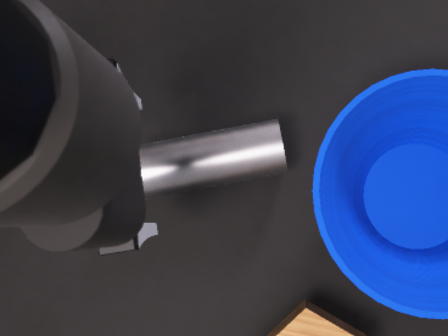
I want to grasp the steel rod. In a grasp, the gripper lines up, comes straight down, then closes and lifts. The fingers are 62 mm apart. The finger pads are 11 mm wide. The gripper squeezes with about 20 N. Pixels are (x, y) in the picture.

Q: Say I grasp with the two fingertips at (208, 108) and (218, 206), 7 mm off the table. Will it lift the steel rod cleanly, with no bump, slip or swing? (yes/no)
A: yes
